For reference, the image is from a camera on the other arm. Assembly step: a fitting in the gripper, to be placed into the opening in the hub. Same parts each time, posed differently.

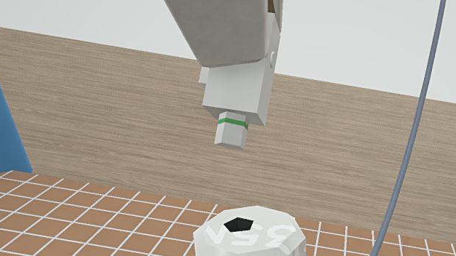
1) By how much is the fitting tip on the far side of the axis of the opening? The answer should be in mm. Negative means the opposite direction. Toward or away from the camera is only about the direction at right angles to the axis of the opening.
-1.3
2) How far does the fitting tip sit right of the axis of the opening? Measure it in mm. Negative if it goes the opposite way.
-0.8
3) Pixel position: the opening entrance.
(239, 224)
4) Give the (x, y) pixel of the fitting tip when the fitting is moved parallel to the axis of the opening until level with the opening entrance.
(235, 227)

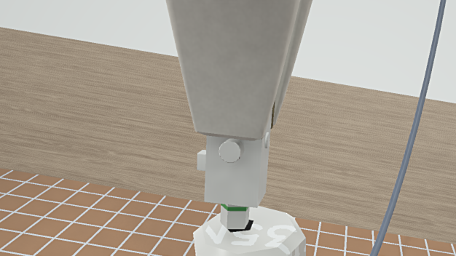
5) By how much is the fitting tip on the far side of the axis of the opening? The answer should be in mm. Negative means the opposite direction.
-2.6
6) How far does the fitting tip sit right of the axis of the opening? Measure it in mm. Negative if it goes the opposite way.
-1.0
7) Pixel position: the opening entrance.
(239, 224)
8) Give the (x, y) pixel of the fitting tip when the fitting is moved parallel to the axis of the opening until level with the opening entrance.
(235, 230)

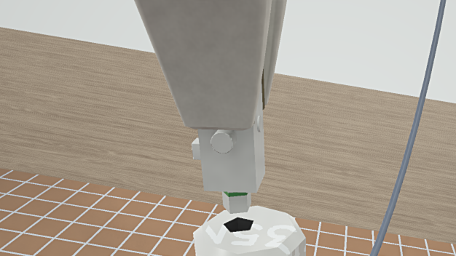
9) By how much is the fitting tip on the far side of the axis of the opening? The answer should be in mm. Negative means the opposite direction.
0.0
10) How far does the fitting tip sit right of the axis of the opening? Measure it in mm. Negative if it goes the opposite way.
0.0
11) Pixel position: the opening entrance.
(239, 224)
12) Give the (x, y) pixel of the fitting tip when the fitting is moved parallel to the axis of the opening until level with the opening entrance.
(239, 224)

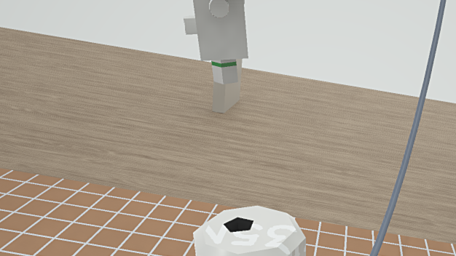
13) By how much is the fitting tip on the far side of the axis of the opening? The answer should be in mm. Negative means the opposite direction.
26.3
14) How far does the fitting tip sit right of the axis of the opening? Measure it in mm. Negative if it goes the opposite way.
-0.4
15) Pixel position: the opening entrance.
(239, 224)
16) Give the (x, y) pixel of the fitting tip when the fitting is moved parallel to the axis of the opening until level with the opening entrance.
(234, 179)

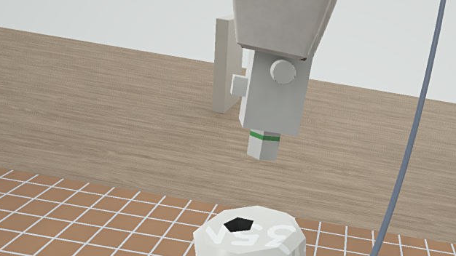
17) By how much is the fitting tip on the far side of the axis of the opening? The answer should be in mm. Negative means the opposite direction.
-1.5
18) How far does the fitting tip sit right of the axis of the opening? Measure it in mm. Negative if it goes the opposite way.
6.0
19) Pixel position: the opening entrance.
(239, 224)
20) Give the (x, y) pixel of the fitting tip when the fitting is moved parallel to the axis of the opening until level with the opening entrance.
(265, 226)

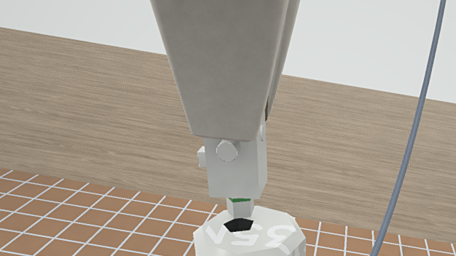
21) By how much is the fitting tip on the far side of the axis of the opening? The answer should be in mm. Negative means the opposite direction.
3.7
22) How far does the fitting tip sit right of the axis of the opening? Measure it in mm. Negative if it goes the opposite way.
0.7
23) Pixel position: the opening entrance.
(239, 224)
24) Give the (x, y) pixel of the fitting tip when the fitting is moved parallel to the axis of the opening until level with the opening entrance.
(241, 216)

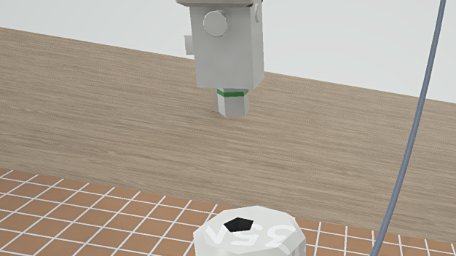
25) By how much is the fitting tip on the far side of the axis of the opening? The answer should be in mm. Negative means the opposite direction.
1.7
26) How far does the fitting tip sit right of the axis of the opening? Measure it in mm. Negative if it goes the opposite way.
0.7
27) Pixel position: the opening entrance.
(239, 224)
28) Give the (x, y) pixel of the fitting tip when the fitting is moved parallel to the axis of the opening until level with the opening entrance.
(241, 221)

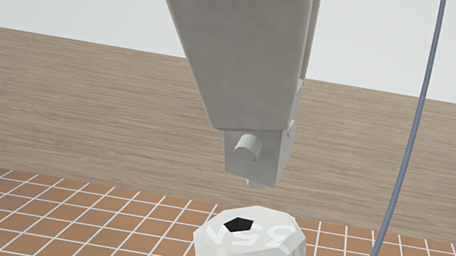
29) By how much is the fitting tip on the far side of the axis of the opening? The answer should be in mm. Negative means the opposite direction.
2.3
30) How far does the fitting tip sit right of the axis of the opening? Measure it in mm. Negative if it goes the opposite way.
5.0
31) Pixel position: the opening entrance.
(239, 224)
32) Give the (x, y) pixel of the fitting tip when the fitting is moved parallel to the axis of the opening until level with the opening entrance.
(259, 218)
